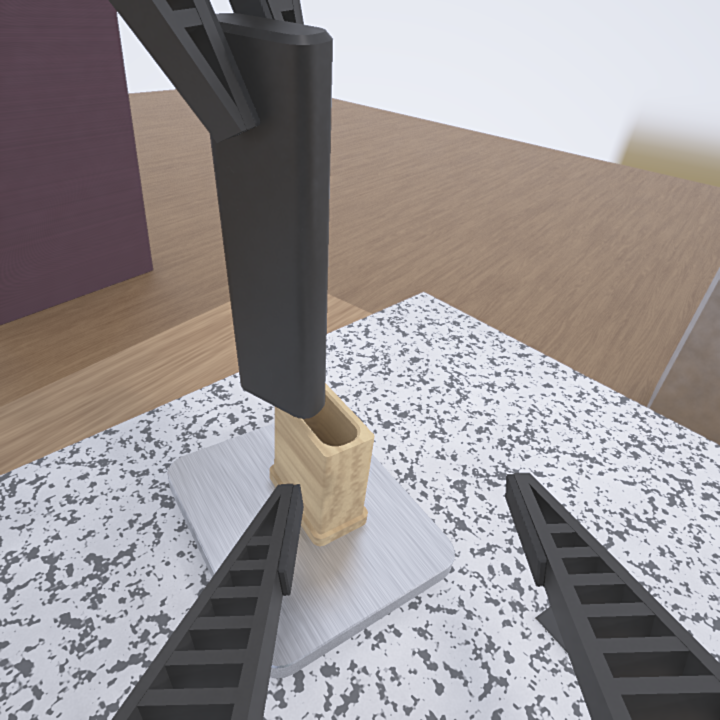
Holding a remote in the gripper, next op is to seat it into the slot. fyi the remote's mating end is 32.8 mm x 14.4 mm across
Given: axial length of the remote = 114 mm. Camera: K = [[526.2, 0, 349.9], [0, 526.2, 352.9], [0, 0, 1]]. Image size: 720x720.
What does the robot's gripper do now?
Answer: Tilt the remote's upper end 2 degrees to the right and 5 degrees away from the viewer, pivoting on its tip. Twist it 24 degrees clockwise, as seen from its upper end. Move the remote 15.1 mm to the right and 3.5 mm away from the viewer. Then push it straight in.
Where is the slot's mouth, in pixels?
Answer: [322, 413]
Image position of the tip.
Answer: [282, 394]
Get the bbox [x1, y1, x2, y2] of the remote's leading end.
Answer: [246, 373, 320, 417]
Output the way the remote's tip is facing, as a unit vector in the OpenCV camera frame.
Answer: [-0.05, 0.76, 0.65]
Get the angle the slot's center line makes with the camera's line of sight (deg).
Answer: 48 degrees
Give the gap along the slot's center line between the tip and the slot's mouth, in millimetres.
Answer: 11.5 mm
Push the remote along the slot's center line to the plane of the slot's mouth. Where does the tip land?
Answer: [282, 418]
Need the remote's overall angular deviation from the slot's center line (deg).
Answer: 6 degrees
